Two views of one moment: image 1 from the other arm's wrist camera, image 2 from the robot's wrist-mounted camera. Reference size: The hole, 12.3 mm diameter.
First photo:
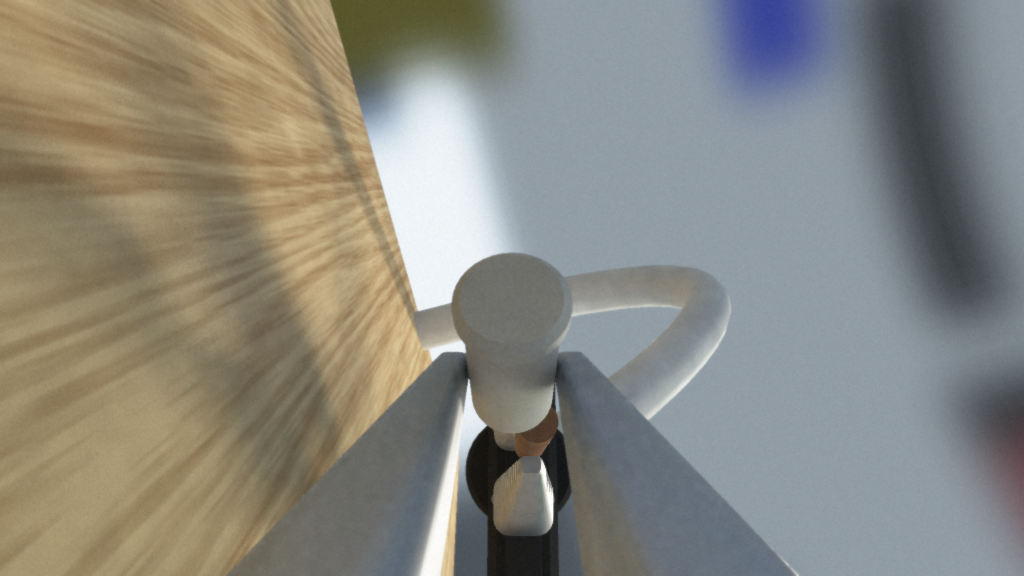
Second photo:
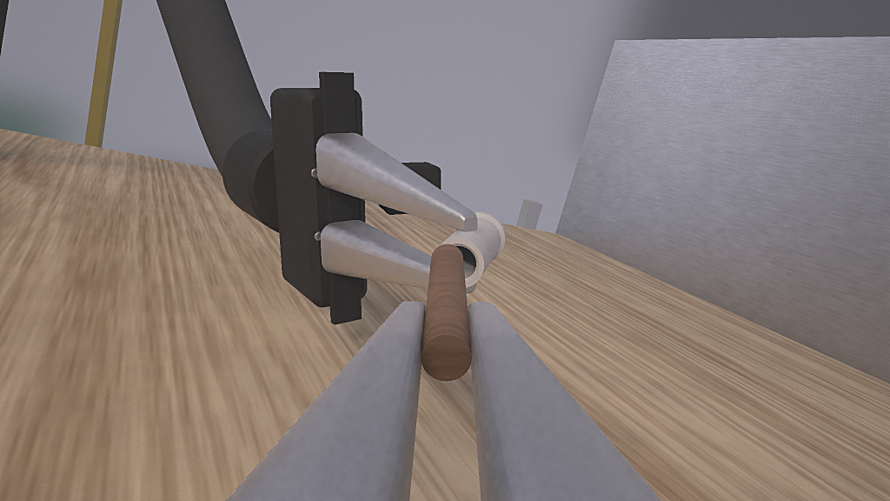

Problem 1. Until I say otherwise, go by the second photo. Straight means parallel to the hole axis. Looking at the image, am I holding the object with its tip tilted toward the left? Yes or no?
Yes
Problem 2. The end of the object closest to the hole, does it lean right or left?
It leans left.
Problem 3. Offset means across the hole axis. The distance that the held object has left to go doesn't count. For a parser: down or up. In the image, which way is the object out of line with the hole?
up
